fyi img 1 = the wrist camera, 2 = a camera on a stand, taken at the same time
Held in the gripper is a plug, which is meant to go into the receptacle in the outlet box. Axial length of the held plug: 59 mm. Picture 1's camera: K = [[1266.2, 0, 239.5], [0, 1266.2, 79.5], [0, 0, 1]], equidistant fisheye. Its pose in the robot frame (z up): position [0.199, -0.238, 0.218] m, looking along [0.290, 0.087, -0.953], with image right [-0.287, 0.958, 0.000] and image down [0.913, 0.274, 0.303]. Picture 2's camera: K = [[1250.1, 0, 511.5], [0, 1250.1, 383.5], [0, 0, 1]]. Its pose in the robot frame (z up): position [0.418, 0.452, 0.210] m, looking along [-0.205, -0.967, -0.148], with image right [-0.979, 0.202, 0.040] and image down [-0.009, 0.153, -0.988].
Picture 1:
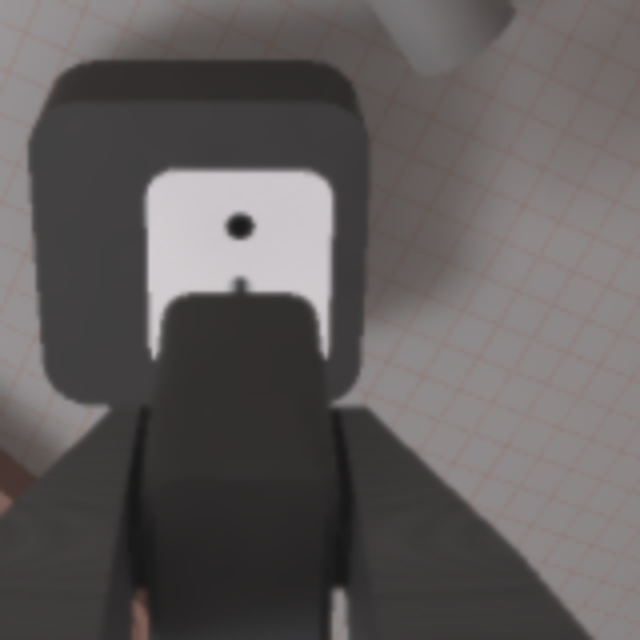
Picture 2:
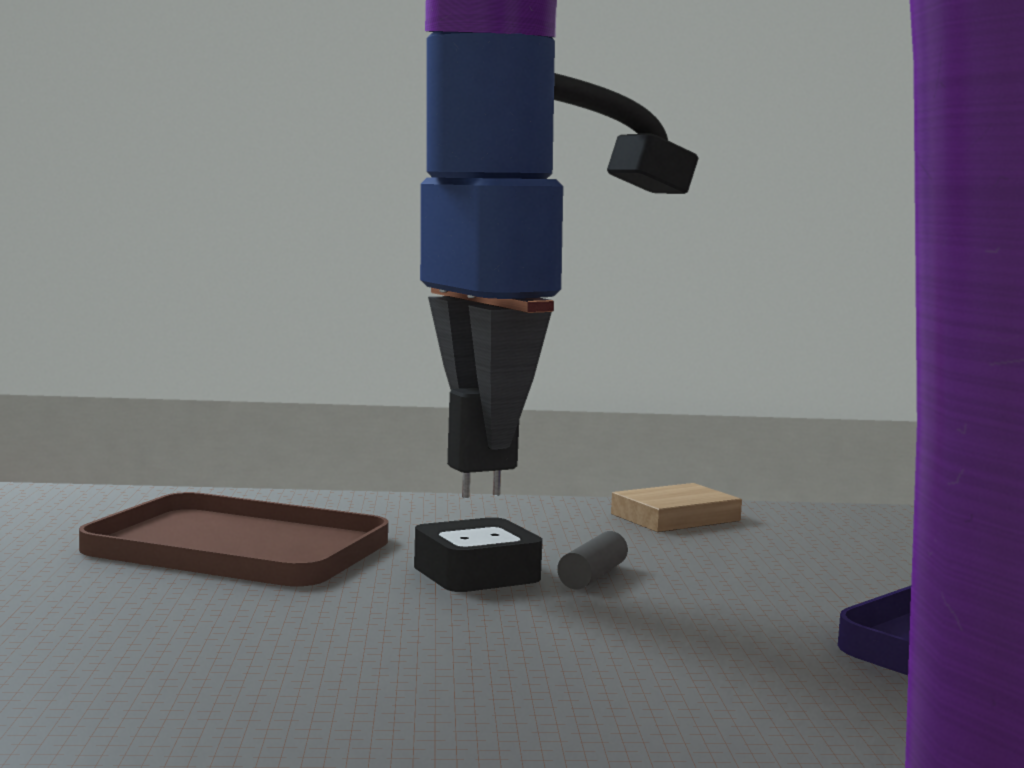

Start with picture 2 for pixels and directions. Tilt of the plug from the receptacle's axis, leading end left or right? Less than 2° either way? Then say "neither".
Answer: neither
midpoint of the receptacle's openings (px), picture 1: (240, 277)
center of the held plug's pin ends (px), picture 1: (240, 342)
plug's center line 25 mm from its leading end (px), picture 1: (240, 430)
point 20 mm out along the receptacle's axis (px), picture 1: (240, 333)
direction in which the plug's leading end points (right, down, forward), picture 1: [0.00, -0.30, 0.95]
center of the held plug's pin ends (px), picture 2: (481, 496)
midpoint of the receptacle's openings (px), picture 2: (479, 536)
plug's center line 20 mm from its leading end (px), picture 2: (482, 461)
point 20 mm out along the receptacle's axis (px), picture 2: (481, 501)
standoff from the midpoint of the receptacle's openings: 22.8 mm
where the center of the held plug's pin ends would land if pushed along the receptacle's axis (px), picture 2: (479, 536)
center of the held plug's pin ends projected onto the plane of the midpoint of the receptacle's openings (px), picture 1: (240, 277)
